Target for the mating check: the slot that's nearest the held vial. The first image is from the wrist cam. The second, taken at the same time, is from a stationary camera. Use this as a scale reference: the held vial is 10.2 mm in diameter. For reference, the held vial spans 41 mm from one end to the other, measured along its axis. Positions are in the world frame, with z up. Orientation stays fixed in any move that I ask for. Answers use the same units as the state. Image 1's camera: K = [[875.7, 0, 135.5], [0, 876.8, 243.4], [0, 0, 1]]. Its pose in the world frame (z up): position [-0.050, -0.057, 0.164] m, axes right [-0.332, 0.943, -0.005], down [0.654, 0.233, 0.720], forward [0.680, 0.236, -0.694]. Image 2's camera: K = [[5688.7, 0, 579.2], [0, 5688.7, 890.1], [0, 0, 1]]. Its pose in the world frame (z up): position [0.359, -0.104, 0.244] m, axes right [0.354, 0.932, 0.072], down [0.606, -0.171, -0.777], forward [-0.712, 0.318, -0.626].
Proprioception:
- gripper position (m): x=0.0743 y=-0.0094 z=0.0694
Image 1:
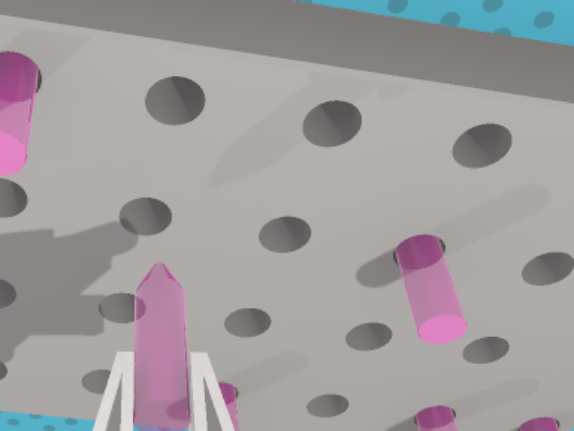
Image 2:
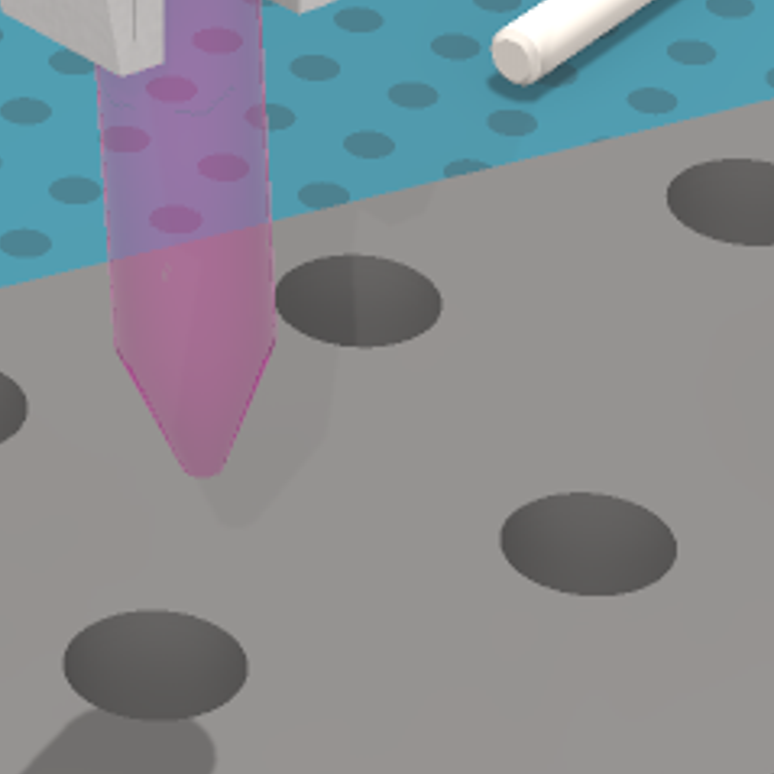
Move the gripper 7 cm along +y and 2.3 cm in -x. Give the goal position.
x=0.0513 y=0.0606 z=0.0694
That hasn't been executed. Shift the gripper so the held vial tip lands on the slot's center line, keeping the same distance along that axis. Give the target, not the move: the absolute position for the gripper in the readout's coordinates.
x=0.0748 y=-0.0123 z=0.0694
